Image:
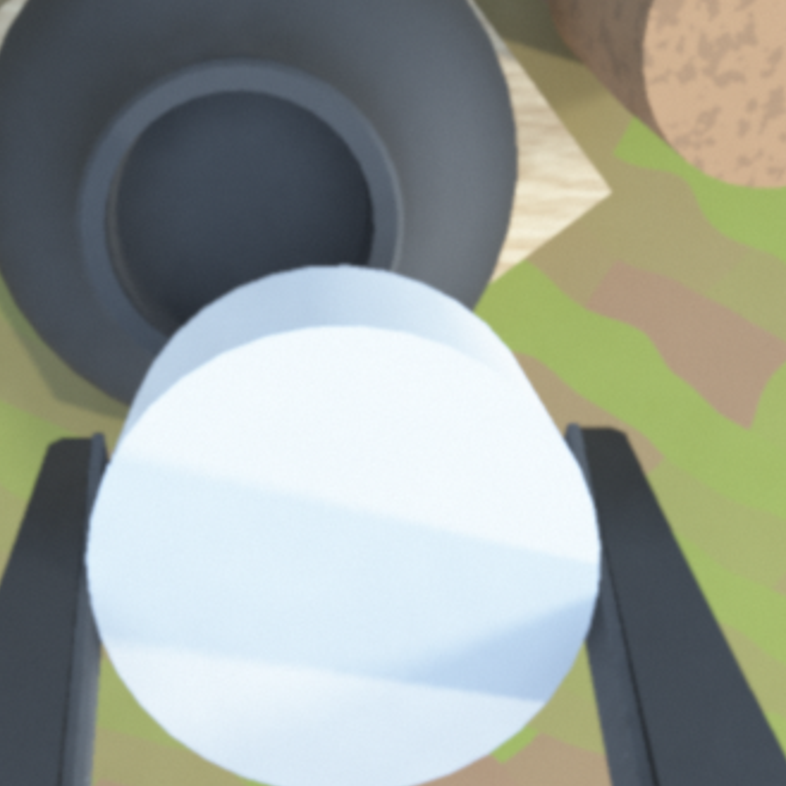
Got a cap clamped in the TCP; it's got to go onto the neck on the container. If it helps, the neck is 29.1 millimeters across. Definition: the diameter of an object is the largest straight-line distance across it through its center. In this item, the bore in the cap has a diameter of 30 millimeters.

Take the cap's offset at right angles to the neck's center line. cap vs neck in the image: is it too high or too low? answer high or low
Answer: low
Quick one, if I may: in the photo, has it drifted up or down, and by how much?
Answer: Down, 18.1 mm
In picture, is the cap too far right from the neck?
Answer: Yes
